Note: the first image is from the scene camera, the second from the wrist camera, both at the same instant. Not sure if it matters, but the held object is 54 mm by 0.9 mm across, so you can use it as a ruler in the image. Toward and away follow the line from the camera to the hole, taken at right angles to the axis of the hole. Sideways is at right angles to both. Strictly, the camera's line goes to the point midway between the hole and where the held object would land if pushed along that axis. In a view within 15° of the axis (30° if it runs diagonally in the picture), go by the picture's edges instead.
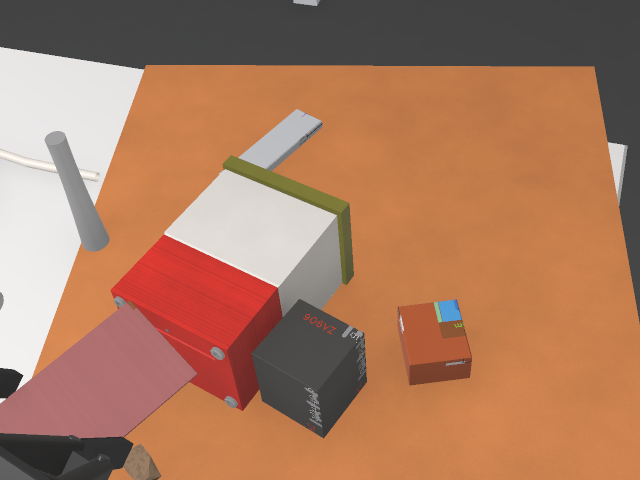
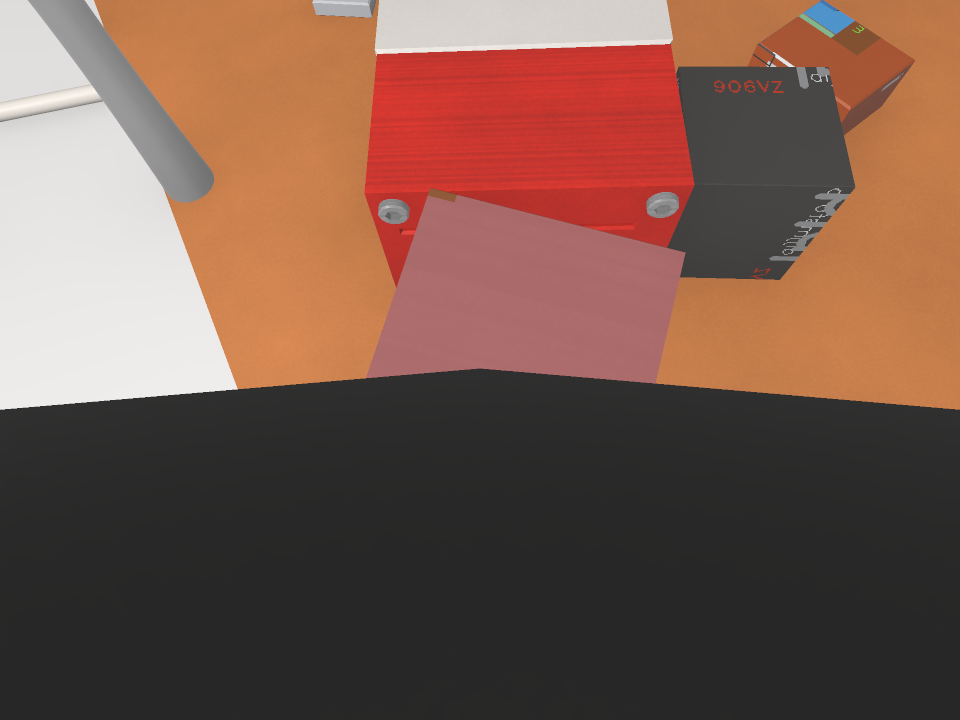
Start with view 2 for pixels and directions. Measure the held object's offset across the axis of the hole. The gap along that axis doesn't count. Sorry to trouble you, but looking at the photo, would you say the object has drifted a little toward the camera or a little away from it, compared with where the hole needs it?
toward
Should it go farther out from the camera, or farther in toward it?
Farther out from the camera, 15.0 mm.
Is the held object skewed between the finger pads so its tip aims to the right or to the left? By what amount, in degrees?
right, 16°
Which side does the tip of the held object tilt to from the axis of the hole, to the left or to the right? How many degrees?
right, 17°
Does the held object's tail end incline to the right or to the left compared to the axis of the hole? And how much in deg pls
left, 17°
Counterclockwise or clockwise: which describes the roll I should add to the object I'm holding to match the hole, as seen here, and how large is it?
Counterclockwise, 2°.
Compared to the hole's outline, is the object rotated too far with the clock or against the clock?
with
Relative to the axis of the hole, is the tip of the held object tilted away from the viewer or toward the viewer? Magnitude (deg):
toward, 8°
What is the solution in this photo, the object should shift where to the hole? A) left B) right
A
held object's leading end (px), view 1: [162, 335]
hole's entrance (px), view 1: [169, 335]
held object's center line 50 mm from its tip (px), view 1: [74, 408]
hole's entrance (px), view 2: [516, 228]
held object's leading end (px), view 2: [555, 220]
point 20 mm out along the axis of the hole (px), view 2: [519, 304]
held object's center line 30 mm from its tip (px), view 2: [516, 355]
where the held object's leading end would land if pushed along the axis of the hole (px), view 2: [553, 185]
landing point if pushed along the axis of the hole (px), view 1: [174, 322]
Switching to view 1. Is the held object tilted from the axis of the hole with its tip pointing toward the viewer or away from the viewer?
toward
